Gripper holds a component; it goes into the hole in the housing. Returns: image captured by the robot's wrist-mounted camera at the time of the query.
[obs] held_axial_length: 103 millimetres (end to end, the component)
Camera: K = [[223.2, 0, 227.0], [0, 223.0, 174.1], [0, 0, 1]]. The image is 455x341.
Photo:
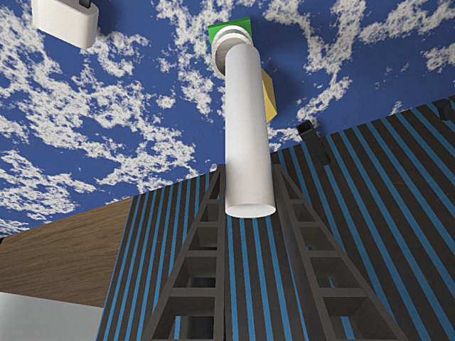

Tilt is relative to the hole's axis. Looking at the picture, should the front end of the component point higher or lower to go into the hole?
lower
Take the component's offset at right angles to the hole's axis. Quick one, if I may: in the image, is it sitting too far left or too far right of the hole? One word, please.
right
